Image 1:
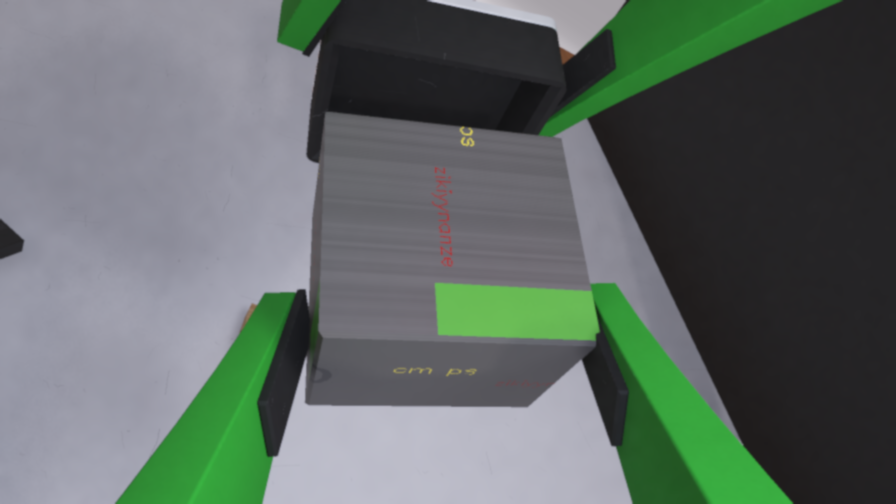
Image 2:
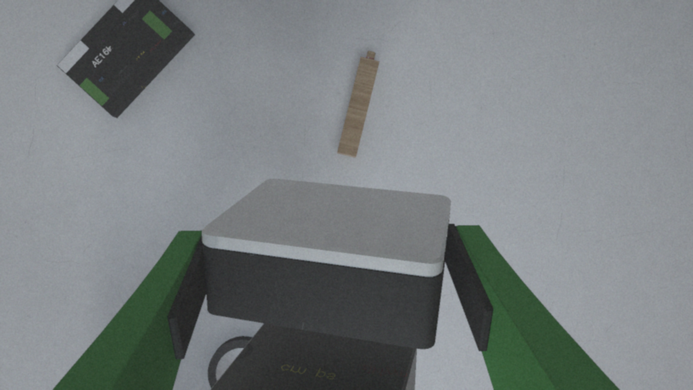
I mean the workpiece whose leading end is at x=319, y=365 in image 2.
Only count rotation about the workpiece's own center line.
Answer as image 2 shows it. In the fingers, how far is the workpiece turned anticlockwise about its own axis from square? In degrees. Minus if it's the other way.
+14

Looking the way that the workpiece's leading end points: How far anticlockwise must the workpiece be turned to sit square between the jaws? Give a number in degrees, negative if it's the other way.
+14
